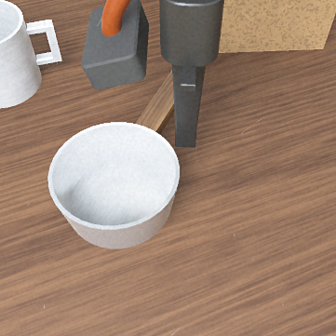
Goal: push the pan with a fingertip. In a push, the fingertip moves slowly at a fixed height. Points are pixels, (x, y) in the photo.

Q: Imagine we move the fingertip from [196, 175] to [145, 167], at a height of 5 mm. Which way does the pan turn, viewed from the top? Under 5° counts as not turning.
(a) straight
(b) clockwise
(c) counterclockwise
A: c
